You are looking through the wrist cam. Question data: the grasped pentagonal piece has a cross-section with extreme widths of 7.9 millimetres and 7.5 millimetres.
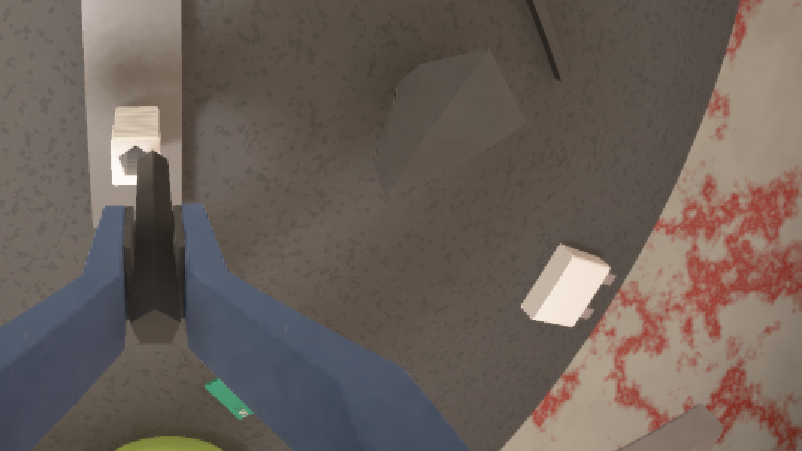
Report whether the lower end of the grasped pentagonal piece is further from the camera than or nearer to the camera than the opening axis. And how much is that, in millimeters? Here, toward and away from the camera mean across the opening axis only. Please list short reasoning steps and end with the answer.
Tip at x=153, y=164, opening at x=136, y=162
Gap along the axis ≈ 3.8 mm
Pushed straight in, it lands at x=152, y=158
Its miss has a component of 3.9 px nearer to the camera
Scale that way ≈ 3.38 px/mm
Offset = 3.9 / 3.38 = 1.2 mm
So: nearer, 1.2 mm
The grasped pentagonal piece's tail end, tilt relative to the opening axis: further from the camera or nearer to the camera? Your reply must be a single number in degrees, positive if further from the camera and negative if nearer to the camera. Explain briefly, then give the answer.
If it were straight, the grasped pentagonal piece would be seen about 23° from end-on
It's seen about 23° from end-on
Its tail end leans 23 - 23 = 0°
So: 0
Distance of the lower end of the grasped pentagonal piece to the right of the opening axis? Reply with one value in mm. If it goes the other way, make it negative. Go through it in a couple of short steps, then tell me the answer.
Tip at x=153, y=164, opening at x=136, y=162
Gap along the axis ≈ 3.8 mm
Pushed straight in, it lands at x=152, y=158
Its miss has a component of 16.8 px to the right
Scale that way ≈ 3.69 px/mm
Offset = 16.8 / 3.69 = 4.6 mm
So: 4.6
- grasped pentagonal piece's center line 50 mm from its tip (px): x=154, y=270
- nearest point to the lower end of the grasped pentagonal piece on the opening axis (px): x=135, y=168
